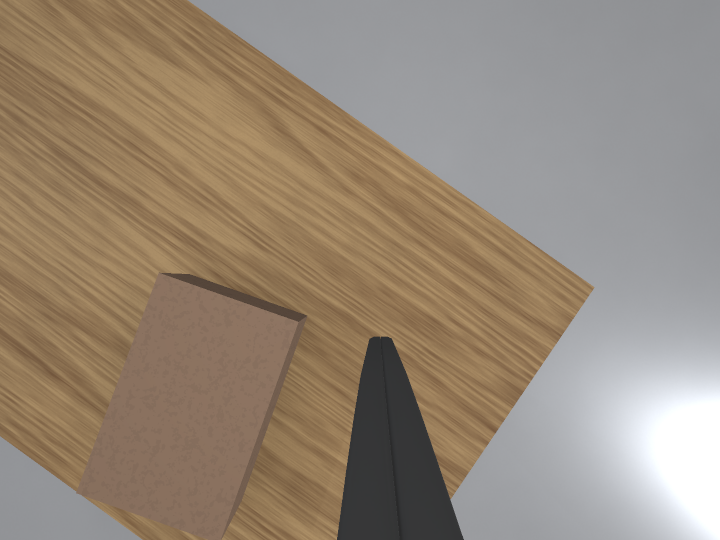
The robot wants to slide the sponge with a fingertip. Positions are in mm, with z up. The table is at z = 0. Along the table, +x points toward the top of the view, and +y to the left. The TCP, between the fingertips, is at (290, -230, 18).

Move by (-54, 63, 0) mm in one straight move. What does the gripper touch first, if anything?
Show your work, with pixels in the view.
Path of the gripper's tip: (380, 342) to (228, 472)
Height above the table: 18 mm to 18 mm
After 59 mm, a finger hits the sponge at (253, 447).
Answer: The sponge
